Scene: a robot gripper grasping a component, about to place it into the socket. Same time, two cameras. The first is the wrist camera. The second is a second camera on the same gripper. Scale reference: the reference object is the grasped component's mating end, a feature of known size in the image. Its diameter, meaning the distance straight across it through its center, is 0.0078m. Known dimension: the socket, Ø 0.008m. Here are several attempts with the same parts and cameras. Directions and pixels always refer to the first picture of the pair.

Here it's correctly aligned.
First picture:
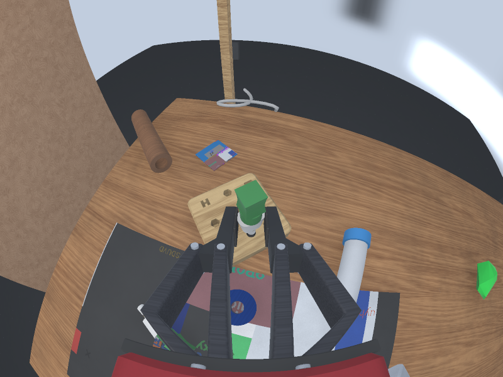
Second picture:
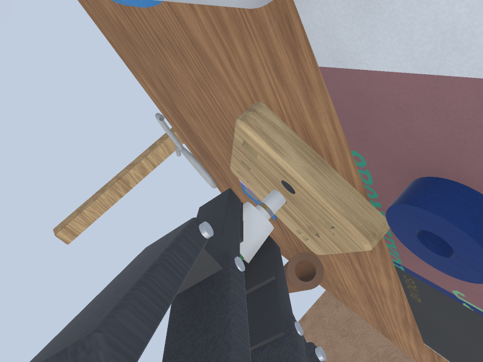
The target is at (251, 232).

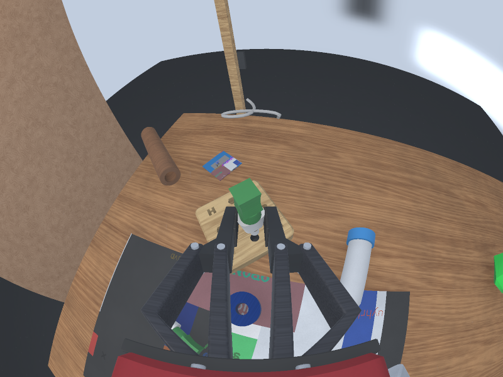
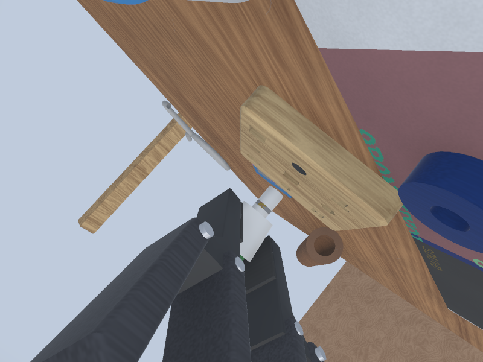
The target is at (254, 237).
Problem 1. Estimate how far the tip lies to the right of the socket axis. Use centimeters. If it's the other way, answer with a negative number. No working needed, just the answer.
0.13
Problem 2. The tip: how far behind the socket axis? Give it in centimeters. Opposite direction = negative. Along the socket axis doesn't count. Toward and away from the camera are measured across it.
-0.05

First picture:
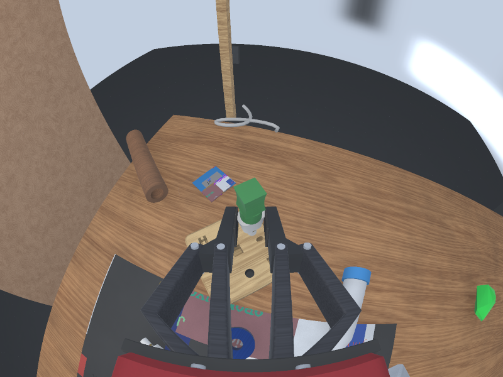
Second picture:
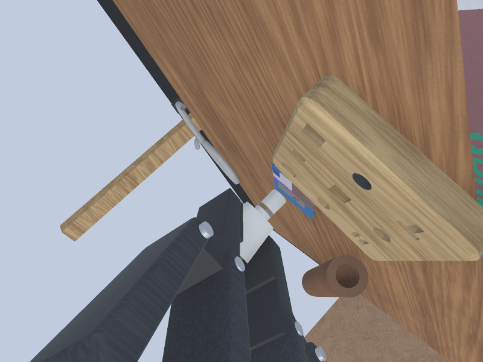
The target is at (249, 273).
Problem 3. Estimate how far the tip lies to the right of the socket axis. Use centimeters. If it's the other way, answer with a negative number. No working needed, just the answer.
0.20
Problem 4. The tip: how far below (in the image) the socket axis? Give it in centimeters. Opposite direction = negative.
-3.30

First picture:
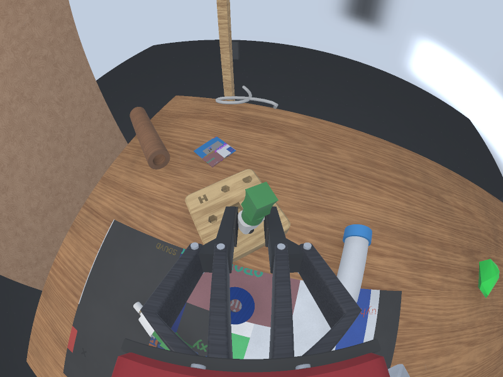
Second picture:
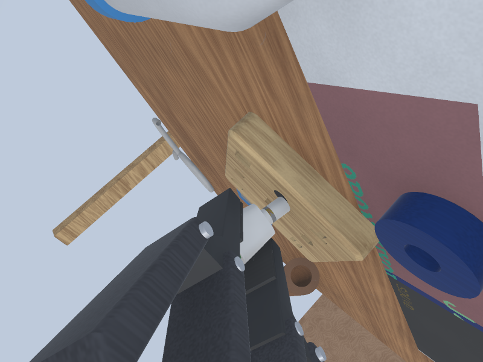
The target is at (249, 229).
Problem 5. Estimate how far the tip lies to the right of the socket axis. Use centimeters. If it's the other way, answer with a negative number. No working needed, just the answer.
-0.33
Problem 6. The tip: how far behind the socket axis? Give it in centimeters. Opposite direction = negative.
-0.10
